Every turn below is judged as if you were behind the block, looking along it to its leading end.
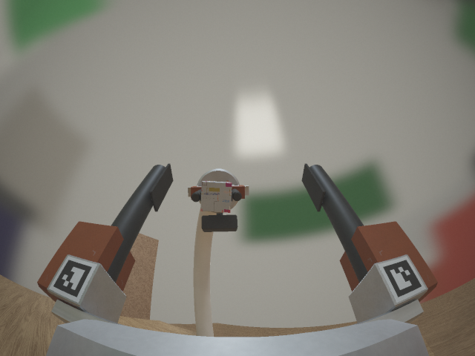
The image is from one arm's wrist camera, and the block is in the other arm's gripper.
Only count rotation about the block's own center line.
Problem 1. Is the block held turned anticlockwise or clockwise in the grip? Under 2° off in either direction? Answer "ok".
Anticlockwise
